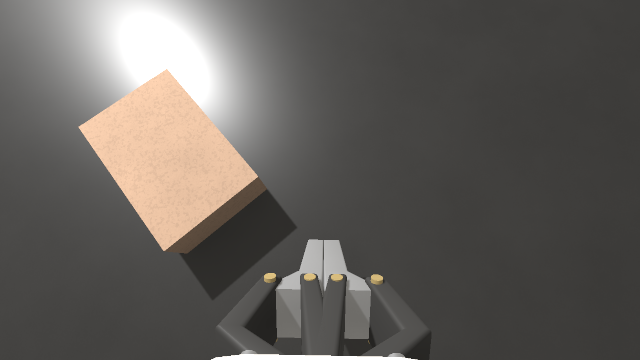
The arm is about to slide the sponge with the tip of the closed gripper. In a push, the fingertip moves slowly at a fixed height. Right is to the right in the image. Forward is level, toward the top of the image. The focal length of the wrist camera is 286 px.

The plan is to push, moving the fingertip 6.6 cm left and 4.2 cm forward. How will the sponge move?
It slides along with almost no turn.
